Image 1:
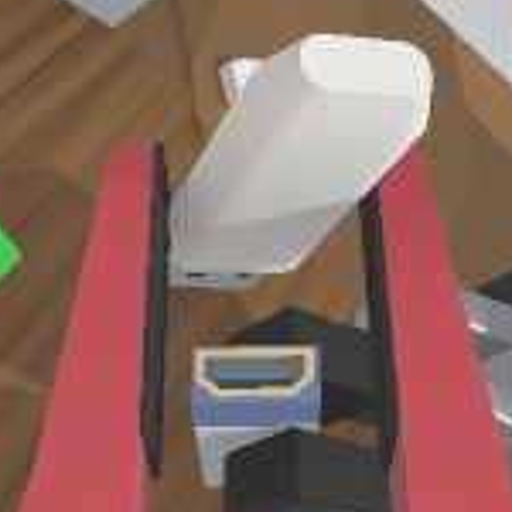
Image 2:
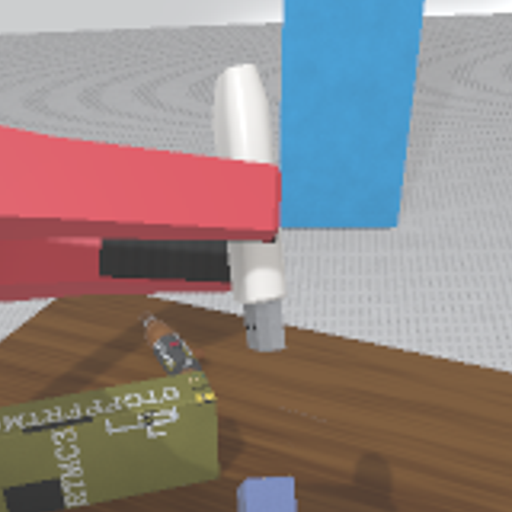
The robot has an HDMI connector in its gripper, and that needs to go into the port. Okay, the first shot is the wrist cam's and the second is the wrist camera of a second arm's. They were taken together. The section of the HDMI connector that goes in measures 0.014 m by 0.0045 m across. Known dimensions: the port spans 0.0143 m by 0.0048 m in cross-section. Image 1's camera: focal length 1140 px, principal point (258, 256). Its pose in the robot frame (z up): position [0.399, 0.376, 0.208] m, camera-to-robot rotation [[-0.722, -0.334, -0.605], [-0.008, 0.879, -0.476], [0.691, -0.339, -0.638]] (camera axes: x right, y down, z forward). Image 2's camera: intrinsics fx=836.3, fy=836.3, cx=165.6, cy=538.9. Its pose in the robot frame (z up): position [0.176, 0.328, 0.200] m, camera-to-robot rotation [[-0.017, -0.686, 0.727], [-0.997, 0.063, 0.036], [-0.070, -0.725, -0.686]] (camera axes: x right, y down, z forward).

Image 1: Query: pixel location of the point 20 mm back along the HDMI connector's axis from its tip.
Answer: (262, 201)
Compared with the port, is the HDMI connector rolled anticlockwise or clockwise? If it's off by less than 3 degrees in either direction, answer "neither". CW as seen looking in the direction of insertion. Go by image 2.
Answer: anticlockwise
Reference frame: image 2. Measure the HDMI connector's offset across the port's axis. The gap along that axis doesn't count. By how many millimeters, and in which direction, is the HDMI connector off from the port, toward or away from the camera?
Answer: 5.3 mm away from the camera
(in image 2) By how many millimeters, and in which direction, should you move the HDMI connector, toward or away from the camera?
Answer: 5.3 mm toward the camera
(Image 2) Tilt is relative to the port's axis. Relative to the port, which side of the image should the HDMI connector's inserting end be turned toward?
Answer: Left
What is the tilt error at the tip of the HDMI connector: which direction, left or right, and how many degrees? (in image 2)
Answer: Right, 3°
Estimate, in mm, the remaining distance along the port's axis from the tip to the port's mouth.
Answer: 26.2 mm
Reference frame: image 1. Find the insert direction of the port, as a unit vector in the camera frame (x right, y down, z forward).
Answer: [0.01, 0.48, 0.88]
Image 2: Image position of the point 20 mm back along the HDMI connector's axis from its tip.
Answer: (253, 239)
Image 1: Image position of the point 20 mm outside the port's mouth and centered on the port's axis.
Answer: (252, 310)
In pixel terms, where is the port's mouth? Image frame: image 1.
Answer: (254, 372)
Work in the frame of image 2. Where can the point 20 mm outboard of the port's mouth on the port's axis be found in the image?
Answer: (256, 375)
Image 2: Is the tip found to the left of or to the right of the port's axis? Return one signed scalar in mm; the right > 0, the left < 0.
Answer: 1.9
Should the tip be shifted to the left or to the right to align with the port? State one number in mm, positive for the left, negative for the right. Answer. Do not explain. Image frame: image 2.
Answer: 1.9
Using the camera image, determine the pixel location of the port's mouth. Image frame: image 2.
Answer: (263, 481)
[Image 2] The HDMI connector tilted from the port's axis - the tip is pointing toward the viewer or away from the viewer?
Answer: away
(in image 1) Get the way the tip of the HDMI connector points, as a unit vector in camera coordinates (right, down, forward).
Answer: [-0.32, 0.38, 0.87]
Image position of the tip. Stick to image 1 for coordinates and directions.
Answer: (209, 271)
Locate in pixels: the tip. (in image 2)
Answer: (265, 348)
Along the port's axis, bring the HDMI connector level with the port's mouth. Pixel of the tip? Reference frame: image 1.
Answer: (218, 356)
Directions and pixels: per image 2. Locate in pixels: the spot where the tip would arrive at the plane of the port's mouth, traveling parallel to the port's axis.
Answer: (273, 483)
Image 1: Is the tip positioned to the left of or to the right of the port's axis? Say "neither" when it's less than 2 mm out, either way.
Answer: left
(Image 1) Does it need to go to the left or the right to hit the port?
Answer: right
